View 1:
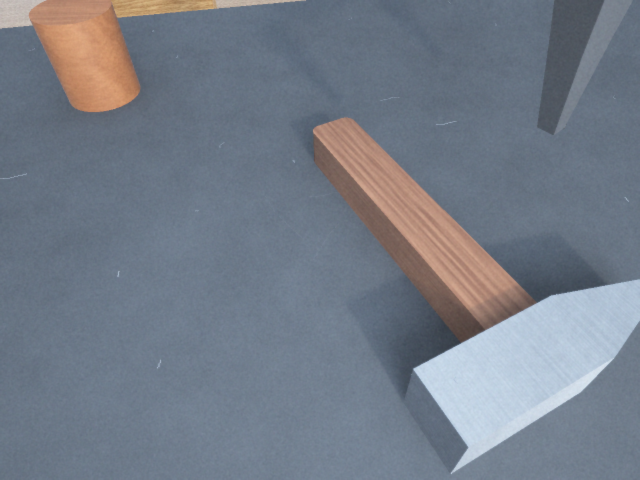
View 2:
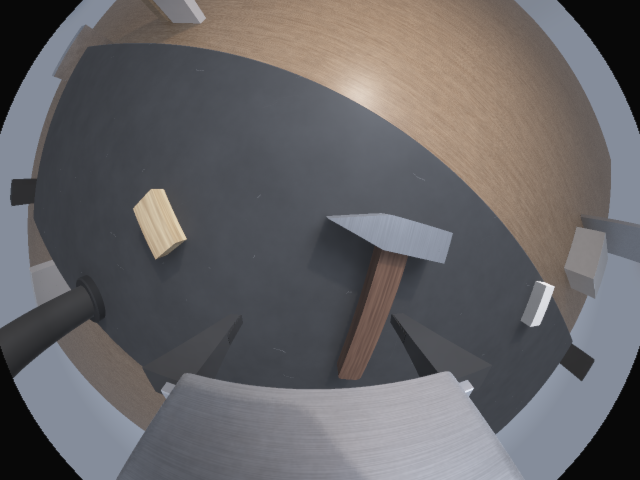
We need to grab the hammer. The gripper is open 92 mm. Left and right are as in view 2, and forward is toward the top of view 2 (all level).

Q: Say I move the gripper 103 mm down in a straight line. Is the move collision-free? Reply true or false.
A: false
